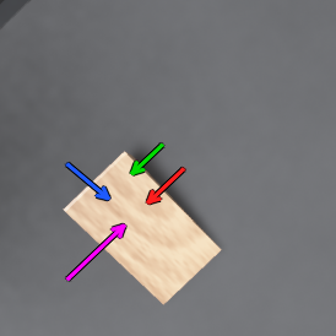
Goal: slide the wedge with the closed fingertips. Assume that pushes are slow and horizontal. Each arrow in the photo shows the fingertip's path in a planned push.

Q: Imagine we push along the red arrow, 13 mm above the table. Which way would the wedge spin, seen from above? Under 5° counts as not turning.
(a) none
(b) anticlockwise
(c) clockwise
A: a
